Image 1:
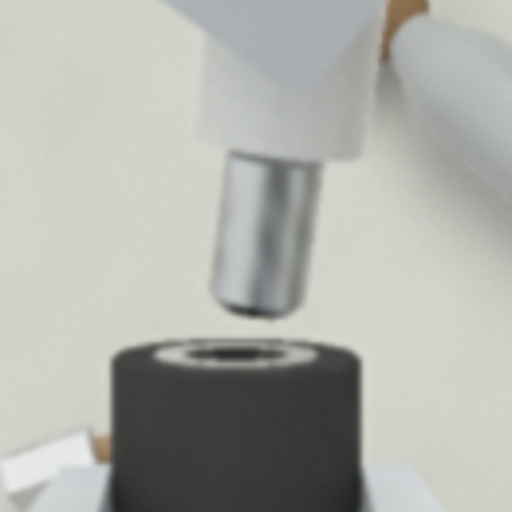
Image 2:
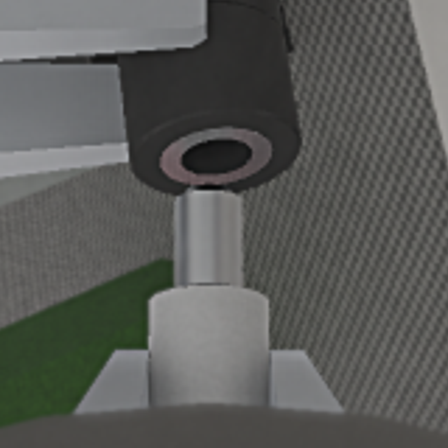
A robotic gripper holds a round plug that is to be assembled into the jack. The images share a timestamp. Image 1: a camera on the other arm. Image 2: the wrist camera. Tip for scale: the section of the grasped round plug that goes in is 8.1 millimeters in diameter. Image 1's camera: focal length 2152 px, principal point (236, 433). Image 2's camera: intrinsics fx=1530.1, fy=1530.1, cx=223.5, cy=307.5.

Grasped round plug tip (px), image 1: (254, 310)
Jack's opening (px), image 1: (236, 354)
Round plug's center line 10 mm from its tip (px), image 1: (271, 191)
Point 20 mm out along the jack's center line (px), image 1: (236, 112)
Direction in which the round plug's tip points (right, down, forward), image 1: [-0.13, 0.95, 0.29]
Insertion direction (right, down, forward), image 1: [0.00, 0.98, 0.18]
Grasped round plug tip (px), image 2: (208, 192)
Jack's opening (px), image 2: (216, 157)
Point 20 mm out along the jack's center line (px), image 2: (237, 306)
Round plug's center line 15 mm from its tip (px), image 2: (209, 311)
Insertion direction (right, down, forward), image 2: [-0.12, -0.91, 0.40]
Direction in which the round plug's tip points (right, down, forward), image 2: [-0.01, -0.96, 0.29]
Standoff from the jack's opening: 3.9 mm
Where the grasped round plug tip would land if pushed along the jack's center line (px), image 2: (204, 164)
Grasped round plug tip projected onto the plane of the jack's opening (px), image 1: (254, 357)
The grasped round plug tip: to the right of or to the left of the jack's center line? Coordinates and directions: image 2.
Left
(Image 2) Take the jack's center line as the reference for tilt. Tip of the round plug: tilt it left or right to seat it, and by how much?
Left by 7°
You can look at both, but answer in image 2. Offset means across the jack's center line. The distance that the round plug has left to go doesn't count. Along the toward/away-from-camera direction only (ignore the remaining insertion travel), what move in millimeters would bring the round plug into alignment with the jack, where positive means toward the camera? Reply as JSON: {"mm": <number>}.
{"mm": 1.5}
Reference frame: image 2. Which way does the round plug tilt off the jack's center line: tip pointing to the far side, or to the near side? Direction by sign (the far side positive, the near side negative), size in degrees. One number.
-7
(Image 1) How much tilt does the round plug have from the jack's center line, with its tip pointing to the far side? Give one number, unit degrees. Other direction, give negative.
+7
